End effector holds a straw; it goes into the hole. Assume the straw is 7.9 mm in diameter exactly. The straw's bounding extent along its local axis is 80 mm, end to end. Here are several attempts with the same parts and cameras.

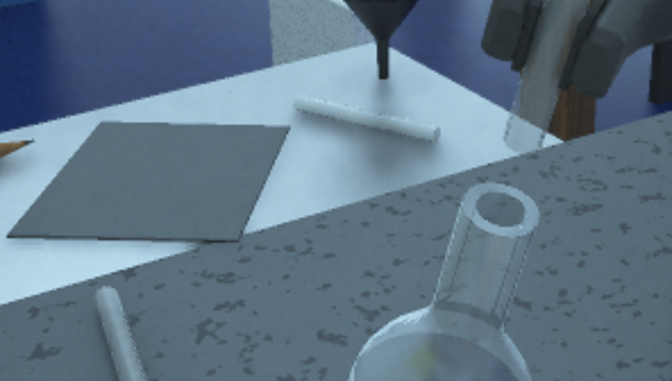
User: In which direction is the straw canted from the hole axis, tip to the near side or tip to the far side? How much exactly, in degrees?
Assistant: 0°
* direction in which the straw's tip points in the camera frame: [-0.25, 0.81, 0.53]
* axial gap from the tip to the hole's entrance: 17.8 mm

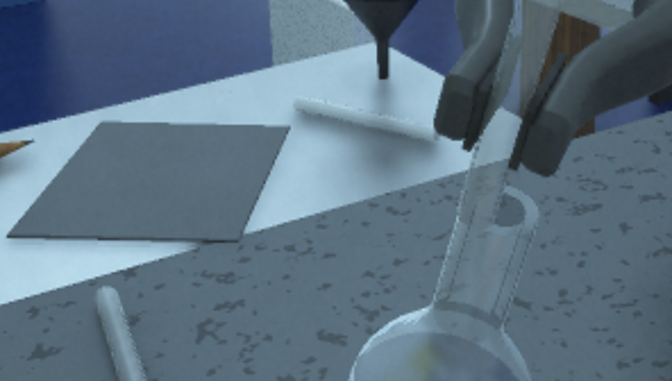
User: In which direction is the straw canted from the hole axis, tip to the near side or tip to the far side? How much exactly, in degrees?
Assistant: 0°
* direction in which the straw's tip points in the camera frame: [-0.25, 0.81, 0.53]
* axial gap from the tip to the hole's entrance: 0.1 mm
